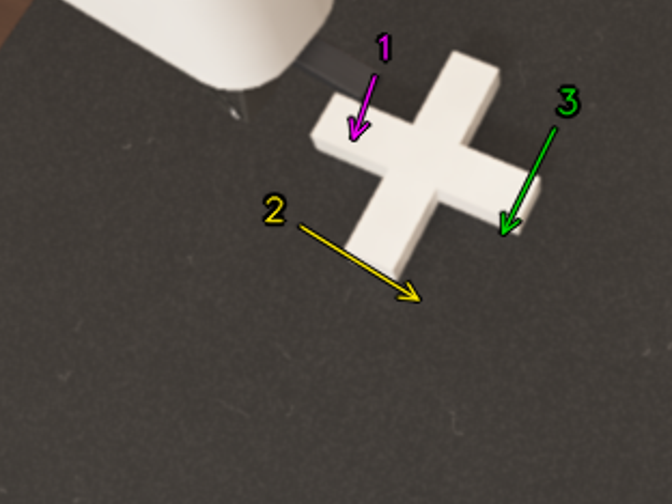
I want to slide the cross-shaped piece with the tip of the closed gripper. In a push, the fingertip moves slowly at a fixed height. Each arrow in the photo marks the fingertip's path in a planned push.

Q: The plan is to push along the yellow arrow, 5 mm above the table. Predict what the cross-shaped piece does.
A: It slides, and turns counterclockwise by about 35° (seen from above).
